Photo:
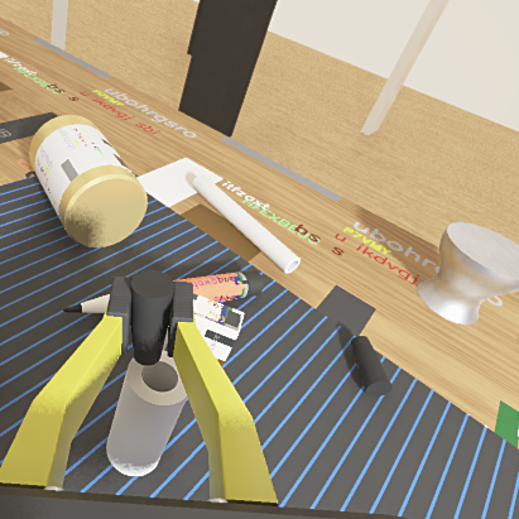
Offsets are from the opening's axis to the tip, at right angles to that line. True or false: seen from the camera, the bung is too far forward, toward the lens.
False
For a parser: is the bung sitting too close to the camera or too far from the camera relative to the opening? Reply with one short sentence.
It is too far from the camera.
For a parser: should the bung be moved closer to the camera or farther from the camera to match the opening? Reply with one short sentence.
It should be moved closer to the camera.
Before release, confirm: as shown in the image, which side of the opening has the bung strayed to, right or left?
Left
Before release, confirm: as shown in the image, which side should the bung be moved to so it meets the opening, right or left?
Right
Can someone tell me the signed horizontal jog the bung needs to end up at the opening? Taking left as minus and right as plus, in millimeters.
+7.5 mm
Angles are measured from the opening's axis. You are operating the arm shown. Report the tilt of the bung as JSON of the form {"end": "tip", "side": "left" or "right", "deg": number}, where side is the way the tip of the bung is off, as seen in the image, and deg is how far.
{"end": "tip", "side": "right", "deg": 8}
